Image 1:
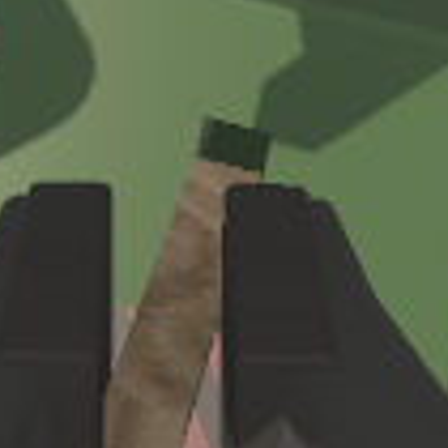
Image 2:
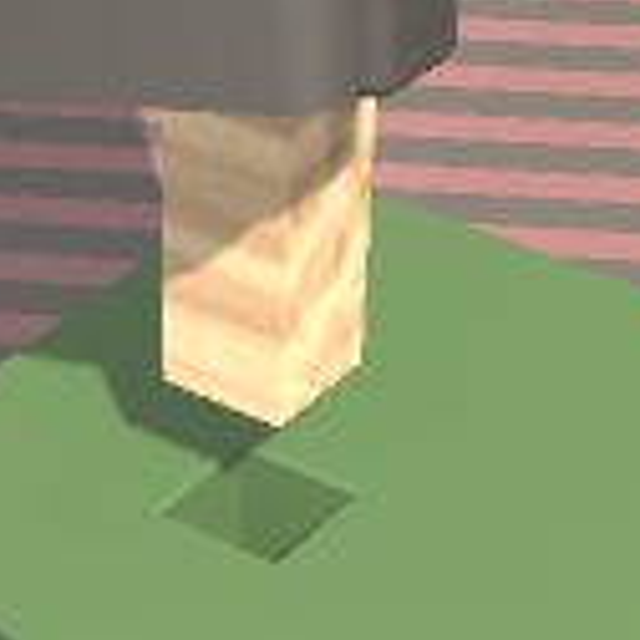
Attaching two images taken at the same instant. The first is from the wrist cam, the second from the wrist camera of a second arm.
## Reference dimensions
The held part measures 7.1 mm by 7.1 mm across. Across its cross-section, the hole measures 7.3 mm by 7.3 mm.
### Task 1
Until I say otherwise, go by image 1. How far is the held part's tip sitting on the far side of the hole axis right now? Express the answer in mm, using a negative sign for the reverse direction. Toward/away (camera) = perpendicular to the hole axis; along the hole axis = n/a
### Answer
0.0

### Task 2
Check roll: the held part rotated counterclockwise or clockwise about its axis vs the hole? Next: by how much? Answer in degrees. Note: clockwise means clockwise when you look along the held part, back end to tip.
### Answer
0°

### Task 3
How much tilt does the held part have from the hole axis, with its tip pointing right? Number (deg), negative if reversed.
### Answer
0

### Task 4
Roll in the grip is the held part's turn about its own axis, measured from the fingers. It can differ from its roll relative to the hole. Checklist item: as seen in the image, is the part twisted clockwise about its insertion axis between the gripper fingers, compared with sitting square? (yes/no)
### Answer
Yes
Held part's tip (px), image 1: (220, 193)
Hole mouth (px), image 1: (233, 155)
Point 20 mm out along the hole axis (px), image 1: (199, 257)
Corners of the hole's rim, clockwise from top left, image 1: (206, 118), (272, 135), (259, 191), (194, 174)
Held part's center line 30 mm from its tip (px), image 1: (162, 369)
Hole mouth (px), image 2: (258, 499)
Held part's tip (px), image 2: (262, 370)
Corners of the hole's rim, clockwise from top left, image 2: (160, 508), (242, 442), (356, 490), (275, 559)
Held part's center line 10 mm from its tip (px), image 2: (267, 192)
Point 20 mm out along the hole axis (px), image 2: (267, 152)
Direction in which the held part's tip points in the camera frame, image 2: [0.03, 0.72, 0.70]
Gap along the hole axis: 7.9 mm
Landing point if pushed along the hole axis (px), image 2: (259, 498)
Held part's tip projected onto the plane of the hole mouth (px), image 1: (233, 155)

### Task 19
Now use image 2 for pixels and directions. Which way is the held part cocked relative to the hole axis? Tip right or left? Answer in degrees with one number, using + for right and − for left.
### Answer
0
